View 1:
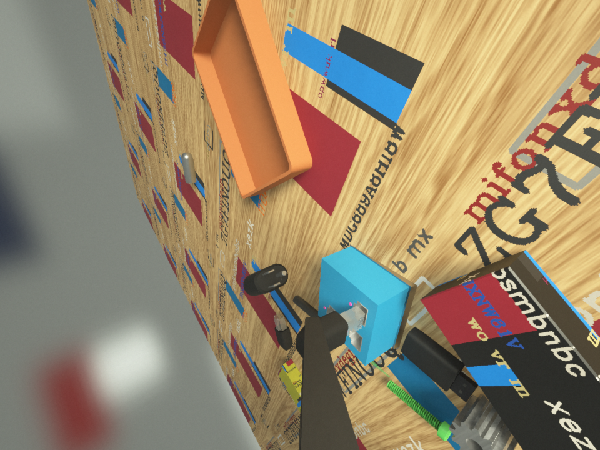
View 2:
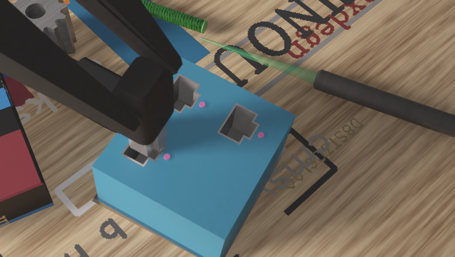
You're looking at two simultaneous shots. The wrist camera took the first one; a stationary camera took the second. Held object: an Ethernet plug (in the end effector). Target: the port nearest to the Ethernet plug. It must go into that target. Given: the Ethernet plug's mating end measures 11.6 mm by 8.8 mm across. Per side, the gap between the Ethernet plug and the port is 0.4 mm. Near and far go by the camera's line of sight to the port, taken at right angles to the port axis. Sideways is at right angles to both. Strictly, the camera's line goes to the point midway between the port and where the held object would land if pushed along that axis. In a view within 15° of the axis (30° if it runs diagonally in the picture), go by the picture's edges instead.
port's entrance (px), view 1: [361, 313]
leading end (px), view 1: [359, 317]
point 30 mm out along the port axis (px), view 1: [318, 338]
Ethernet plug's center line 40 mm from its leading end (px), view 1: [301, 346]
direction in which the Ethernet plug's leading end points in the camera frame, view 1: [0.83, -0.19, 0.52]
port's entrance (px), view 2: [143, 144]
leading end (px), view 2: [148, 138]
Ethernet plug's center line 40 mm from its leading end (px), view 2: [140, 77]
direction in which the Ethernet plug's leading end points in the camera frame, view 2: [-0.06, 0.42, 0.91]
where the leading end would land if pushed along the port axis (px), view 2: [148, 138]
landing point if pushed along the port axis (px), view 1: [360, 316]

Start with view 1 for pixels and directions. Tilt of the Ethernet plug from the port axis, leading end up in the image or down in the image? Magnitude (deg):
down, 3°

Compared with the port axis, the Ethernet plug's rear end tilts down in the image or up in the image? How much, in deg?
up, 3°

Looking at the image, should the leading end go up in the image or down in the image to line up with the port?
up

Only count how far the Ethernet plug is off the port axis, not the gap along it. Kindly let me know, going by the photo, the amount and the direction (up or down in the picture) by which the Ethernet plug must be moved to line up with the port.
Up, 1 mm

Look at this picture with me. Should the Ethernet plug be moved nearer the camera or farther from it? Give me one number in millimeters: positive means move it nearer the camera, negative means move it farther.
+2 mm

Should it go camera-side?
Yes.

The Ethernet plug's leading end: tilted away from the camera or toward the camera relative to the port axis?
away

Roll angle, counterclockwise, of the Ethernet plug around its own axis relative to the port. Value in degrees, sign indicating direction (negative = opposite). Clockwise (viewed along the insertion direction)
0
